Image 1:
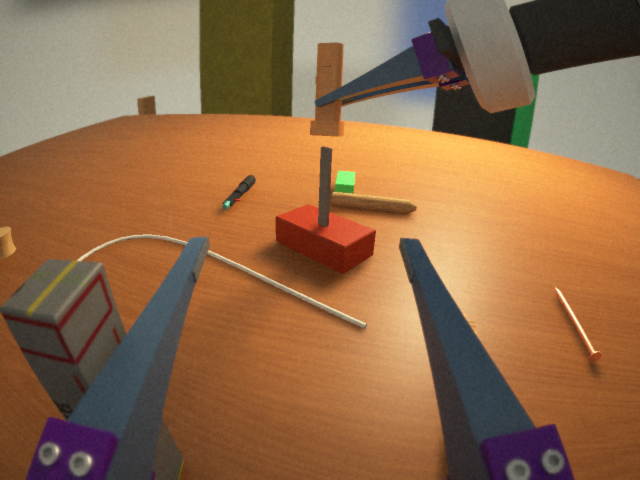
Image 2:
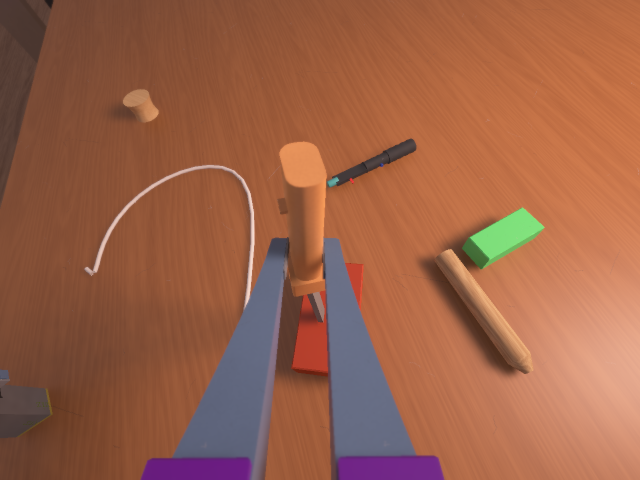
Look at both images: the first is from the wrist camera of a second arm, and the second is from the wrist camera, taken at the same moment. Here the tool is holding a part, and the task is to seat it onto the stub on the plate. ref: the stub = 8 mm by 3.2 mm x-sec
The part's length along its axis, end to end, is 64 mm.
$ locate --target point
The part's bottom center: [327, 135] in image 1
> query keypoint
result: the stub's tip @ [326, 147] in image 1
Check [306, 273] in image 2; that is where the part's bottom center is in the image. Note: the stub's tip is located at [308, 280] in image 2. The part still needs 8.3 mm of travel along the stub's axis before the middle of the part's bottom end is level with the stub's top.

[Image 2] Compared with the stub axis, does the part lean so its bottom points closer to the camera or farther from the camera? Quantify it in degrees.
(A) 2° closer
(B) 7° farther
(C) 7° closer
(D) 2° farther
A

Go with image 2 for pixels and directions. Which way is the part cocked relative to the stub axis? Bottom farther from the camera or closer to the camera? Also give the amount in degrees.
2° closer

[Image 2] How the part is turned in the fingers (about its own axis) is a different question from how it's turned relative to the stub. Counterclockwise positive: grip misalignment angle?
+13°

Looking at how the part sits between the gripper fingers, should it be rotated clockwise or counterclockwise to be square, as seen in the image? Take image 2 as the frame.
Clockwise

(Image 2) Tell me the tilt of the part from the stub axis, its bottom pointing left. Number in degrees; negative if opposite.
8

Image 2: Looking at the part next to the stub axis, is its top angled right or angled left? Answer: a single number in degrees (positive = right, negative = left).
8

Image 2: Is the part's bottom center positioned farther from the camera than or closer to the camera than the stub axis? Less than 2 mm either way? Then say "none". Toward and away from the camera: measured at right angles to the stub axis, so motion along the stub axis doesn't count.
none

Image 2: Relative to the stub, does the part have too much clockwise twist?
No.

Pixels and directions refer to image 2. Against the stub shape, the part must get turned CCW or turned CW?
CW
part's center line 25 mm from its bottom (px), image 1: [328, 99]
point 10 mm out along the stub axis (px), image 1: [327, 133]
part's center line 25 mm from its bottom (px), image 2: [305, 241]
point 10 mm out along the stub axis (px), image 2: [305, 271]
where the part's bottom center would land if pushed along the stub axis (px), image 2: [308, 280]
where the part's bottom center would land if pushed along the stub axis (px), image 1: [326, 147]

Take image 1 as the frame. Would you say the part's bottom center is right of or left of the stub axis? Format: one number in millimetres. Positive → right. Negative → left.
0.1
